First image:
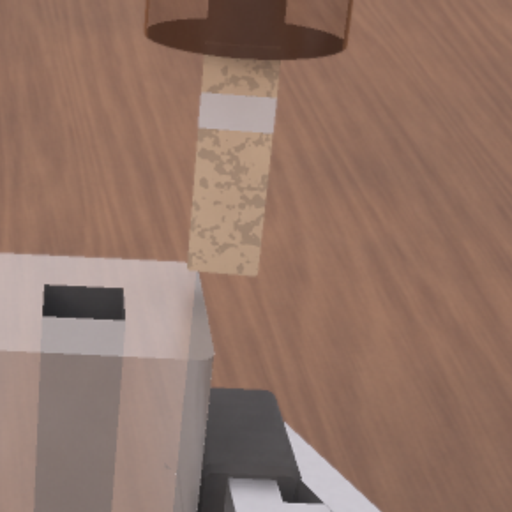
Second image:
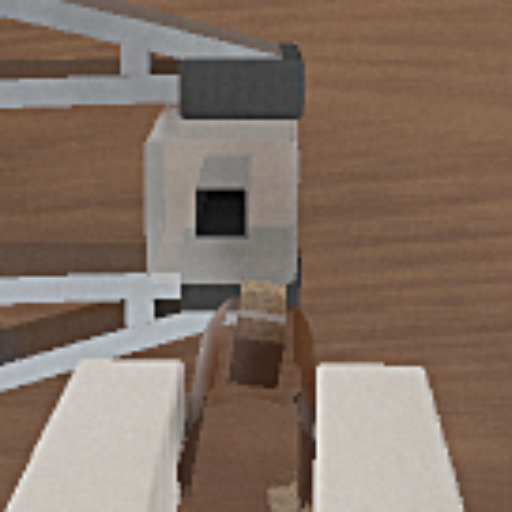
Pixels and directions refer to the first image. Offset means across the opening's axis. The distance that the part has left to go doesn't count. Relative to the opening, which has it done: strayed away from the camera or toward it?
away

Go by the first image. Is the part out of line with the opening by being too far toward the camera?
No

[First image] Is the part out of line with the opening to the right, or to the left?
right

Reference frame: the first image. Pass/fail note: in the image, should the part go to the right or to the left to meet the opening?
To the left

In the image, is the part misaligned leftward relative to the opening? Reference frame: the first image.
No

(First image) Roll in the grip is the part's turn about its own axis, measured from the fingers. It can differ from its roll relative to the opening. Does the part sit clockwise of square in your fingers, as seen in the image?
Yes

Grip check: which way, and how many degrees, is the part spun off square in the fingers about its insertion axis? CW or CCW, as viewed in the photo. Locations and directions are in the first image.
CW 8°

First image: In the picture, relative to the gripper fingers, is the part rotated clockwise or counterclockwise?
It's rotated clockwise.

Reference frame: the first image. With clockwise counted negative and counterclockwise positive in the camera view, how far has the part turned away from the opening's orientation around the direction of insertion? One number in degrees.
-8°

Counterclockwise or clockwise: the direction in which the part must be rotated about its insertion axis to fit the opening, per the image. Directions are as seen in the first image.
counterclockwise
